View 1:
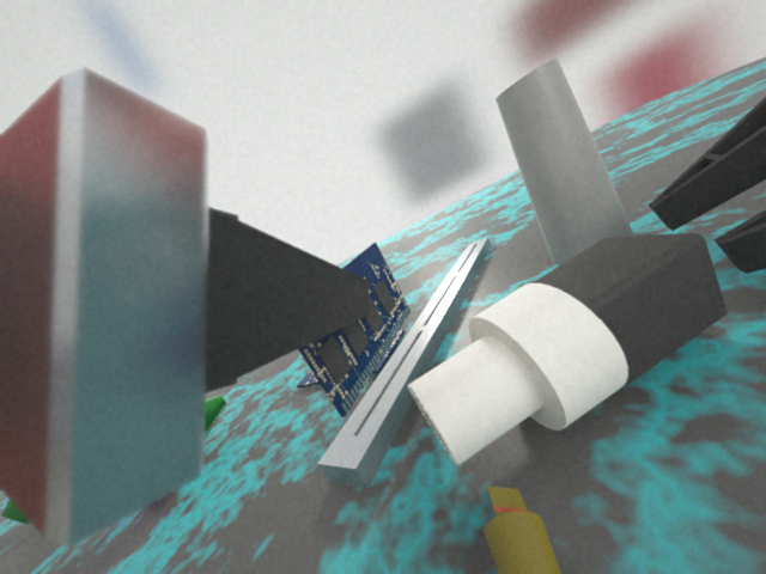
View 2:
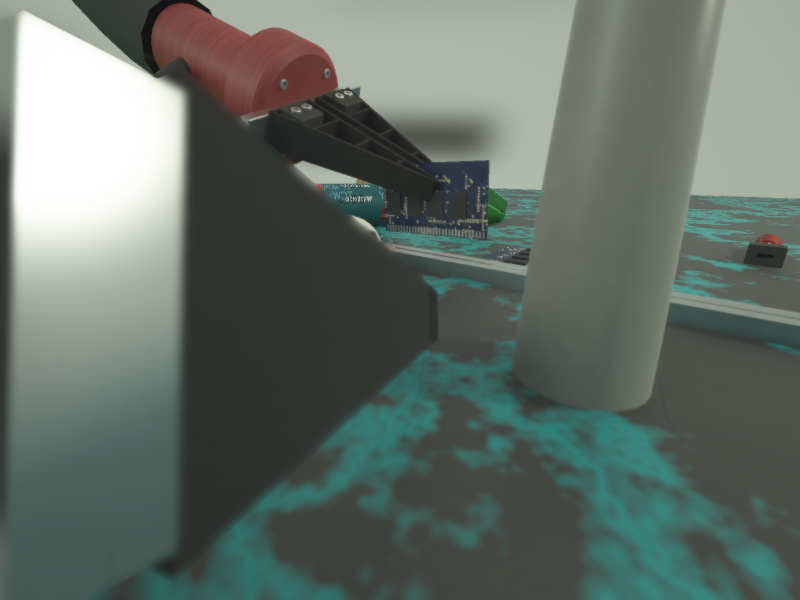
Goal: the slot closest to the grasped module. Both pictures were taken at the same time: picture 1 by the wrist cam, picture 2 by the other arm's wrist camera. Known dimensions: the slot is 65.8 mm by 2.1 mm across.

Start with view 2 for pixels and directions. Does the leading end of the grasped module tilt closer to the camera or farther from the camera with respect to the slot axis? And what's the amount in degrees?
farther, 1°
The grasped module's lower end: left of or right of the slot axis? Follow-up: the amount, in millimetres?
left, 4.2 mm
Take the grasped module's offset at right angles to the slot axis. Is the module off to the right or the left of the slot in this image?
The left
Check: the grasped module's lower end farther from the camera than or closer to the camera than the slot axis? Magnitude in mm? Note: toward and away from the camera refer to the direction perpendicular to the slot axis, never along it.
closer, 0.6 mm
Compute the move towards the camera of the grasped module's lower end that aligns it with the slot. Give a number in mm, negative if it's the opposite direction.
-0.6
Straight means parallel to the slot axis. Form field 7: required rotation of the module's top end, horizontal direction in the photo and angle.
Right, 3°
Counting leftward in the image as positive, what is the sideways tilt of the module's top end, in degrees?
3°
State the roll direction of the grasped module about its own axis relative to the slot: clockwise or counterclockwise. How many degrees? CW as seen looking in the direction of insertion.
counterclockwise, 2°
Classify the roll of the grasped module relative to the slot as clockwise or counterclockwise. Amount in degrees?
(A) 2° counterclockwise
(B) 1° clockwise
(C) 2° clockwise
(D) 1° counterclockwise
A
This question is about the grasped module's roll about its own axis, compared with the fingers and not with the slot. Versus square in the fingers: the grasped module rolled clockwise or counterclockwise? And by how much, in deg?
clockwise, 1°
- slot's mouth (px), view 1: (394, 372)
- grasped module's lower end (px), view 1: (383, 353)
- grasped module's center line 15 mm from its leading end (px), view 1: (366, 323)
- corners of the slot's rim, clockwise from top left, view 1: (419, 331), (422, 330), (358, 433), (353, 433)
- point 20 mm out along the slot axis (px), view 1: (372, 333)
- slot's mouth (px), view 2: (438, 255)
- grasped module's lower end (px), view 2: (432, 234)
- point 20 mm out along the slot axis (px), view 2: (440, 219)
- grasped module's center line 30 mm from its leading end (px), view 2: (431, 178)
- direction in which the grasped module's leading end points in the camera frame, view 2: [0.04, 0.94, 0.34]
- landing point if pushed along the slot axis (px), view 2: (431, 255)
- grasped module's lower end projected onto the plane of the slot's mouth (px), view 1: (396, 376)
